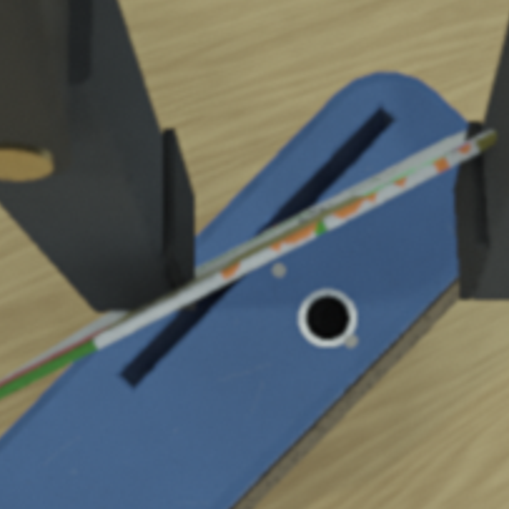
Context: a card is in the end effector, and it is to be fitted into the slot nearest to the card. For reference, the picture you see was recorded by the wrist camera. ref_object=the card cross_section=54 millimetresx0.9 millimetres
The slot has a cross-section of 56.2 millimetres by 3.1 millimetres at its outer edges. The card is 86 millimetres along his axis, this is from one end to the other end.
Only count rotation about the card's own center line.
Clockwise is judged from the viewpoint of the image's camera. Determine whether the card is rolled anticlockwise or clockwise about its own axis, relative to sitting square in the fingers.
anticlockwise
